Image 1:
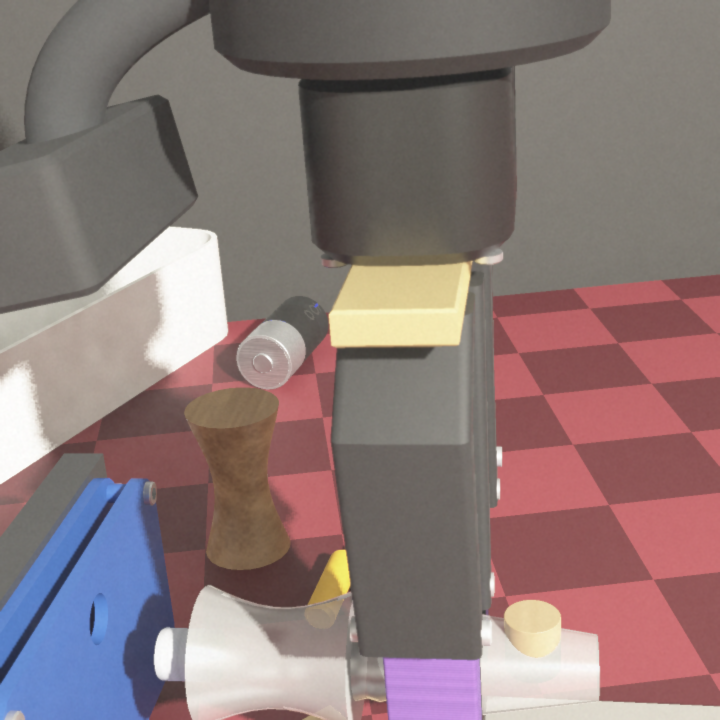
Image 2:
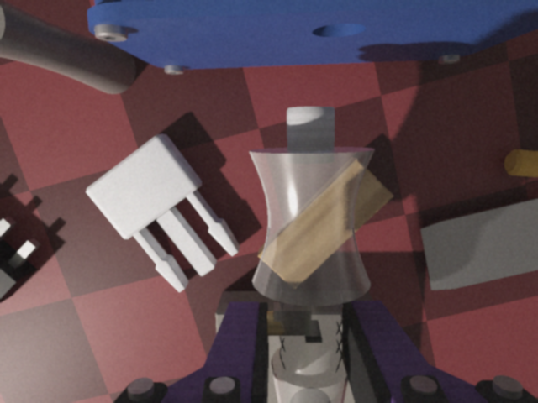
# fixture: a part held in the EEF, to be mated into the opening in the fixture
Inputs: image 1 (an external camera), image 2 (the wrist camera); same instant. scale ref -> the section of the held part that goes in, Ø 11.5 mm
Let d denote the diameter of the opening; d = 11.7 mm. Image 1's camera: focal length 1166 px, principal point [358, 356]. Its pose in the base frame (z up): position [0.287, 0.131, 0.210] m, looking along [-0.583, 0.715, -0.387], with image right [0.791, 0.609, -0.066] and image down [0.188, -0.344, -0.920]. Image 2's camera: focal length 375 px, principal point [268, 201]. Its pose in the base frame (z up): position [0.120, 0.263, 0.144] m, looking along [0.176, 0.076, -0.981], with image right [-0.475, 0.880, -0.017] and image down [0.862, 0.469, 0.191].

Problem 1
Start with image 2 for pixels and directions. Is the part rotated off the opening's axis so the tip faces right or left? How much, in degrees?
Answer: 1° right
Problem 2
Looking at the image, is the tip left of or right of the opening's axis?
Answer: Left
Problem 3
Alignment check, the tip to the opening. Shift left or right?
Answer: Right
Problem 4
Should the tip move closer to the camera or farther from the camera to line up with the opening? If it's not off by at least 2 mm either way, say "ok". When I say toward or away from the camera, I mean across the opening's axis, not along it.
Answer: Closer
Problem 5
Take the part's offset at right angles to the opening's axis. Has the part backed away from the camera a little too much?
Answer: Yes
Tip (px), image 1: [162, 653]
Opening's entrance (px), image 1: [98, 618]
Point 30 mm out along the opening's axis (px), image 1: [226, 621]
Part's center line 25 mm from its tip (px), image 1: [271, 657]
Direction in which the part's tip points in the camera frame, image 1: [-0.99, 0.01, 0.16]
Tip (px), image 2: [310, 107]
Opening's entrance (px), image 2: [338, 30]
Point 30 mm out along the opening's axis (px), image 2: [338, 165]
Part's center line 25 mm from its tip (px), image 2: [310, 208]
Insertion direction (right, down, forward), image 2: [-0.03, -0.98, -0.19]
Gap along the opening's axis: 16.2 mm
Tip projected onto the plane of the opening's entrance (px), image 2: [309, 36]
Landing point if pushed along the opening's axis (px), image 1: [93, 652]
